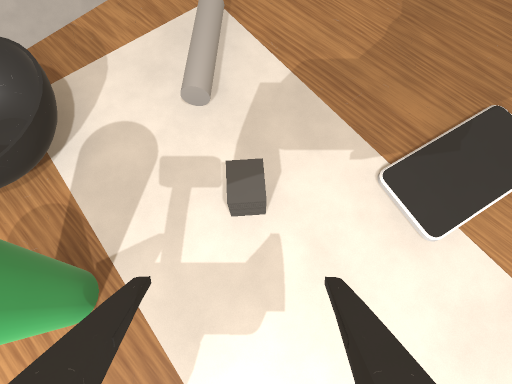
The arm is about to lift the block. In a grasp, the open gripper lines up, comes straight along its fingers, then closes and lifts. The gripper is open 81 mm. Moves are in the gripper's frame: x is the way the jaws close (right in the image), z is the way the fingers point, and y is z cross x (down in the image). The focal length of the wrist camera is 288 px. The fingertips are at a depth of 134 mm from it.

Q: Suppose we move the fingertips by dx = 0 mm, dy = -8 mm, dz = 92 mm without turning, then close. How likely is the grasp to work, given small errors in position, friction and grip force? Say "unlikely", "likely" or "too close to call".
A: likely

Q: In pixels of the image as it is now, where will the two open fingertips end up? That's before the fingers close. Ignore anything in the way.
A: (192, 196) and (299, 196)
